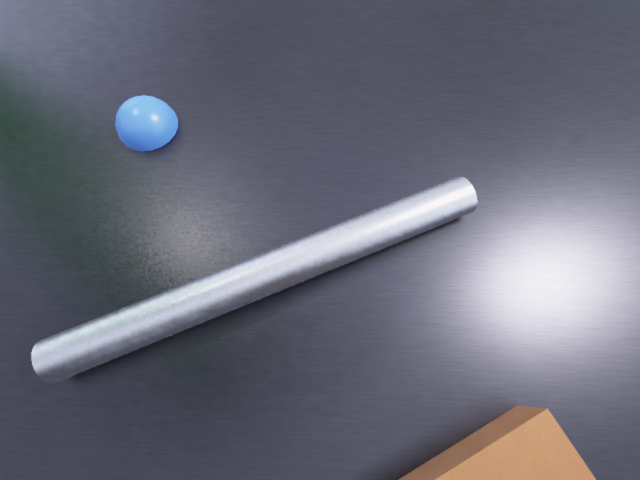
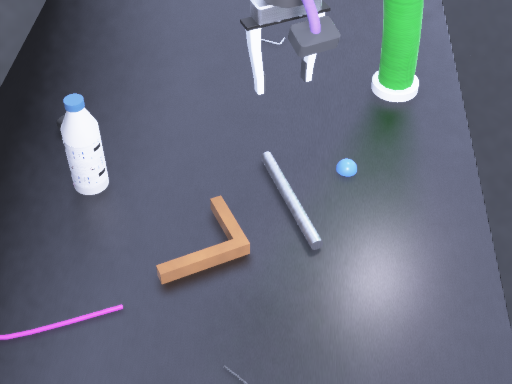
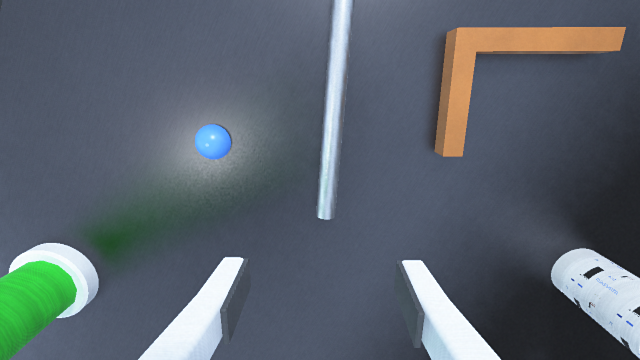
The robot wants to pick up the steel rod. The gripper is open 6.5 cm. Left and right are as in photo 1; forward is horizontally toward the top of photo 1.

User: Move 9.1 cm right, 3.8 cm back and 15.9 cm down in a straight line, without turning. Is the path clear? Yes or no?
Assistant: Yes
